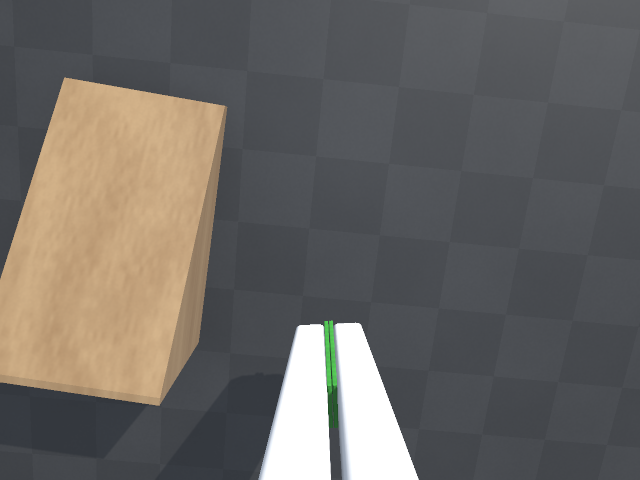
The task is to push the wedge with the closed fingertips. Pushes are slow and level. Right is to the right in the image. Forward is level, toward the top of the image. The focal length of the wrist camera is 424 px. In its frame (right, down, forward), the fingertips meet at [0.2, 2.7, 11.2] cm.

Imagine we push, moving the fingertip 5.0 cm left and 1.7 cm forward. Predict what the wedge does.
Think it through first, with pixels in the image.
The push goes from [329, 341] to [134, 280].
In the image, it goes mostly left.
The center of mass is at [118, 261]. Projected to the push's height, it's at [102, 270].
The push's line passes through the center of mass.
Pushing left, through the center of mass, slides it with almost no turn.
Answer: It slides along with almost no turn.
